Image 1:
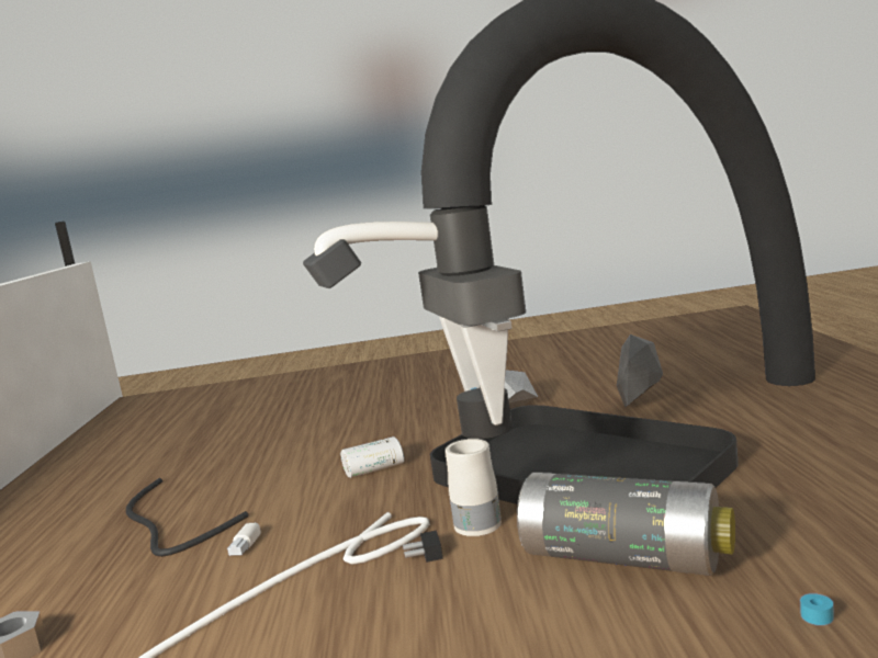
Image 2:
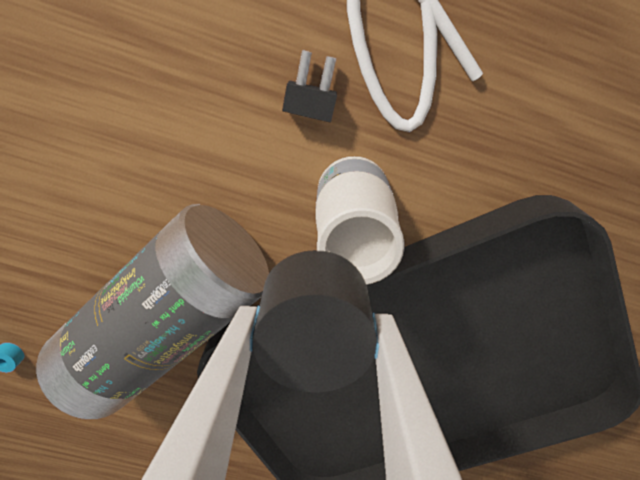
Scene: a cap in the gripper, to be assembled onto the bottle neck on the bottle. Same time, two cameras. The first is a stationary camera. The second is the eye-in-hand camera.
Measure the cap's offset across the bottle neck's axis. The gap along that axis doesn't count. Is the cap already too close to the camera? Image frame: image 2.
No
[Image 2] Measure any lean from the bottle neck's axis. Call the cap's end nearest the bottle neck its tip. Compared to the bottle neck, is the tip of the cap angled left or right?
Left.
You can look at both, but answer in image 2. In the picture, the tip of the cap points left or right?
left
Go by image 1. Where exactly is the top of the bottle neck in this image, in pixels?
(467, 446)
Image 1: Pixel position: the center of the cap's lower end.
(487, 429)
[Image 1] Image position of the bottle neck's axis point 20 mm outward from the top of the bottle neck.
(463, 424)
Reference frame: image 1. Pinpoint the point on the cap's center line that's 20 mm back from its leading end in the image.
(483, 406)
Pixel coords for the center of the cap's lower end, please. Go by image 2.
(315, 295)
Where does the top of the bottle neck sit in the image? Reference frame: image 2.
(360, 248)
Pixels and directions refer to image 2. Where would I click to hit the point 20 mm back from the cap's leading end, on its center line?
(315, 327)
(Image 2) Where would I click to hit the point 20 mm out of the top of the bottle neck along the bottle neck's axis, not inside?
(363, 273)
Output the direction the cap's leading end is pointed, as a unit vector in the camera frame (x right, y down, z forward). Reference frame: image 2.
[0.00, -0.44, 0.90]
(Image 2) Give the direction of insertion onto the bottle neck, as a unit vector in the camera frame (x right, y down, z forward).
[0.03, -0.45, 0.89]
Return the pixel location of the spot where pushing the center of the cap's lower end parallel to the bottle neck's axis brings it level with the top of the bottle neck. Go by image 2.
(316, 273)
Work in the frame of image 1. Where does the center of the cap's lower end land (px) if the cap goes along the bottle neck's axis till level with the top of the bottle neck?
(489, 449)
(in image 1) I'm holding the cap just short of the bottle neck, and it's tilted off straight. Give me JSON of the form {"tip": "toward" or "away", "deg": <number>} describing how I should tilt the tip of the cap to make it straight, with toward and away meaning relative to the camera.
{"tip": "away", "deg": 1.6}
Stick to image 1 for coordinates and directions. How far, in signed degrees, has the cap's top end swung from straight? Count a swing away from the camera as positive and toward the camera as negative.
+1.6°
